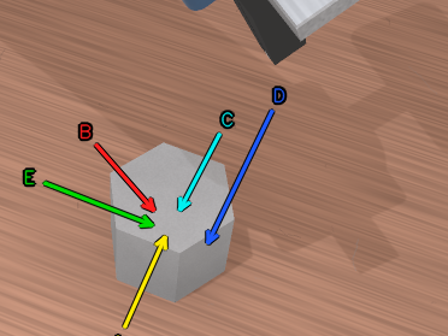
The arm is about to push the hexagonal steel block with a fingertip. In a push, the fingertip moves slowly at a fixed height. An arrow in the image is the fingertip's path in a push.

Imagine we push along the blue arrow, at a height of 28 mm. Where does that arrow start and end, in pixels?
From (271, 111) to (208, 242)

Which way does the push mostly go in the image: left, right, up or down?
down

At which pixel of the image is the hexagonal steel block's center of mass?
(169, 223)

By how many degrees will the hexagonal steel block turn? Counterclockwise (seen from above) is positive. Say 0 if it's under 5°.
-53
